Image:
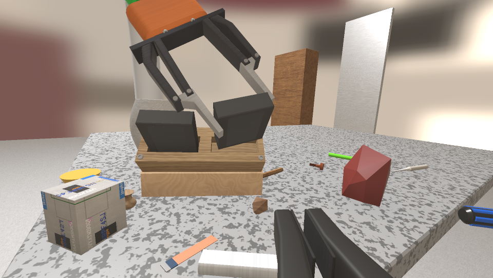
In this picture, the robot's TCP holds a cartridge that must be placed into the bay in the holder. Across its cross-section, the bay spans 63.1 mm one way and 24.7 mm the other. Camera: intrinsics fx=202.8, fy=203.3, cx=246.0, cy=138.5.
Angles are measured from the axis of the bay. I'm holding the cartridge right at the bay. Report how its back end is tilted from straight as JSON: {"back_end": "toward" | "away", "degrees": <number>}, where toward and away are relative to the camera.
{"back_end": "toward", "degrees": 6}
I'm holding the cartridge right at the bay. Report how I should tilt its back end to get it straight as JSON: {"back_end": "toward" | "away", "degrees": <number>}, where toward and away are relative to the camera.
{"back_end": "away", "degrees": 6}
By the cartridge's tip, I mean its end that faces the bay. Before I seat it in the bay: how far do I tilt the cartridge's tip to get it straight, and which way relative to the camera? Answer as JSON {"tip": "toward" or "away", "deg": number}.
{"tip": "toward", "deg": 6}
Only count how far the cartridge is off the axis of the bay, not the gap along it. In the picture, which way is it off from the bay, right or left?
right
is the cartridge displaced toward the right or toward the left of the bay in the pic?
toward the right
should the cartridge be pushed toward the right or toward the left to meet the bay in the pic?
toward the left
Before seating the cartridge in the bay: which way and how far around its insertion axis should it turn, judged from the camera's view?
clockwise 17°
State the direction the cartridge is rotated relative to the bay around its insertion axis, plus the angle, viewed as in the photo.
counterclockwise, 17°
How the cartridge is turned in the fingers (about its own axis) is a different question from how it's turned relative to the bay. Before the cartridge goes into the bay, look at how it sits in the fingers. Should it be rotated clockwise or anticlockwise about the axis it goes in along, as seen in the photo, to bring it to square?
It should be rotated anticlockwise.
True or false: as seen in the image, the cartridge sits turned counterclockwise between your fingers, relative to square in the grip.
False
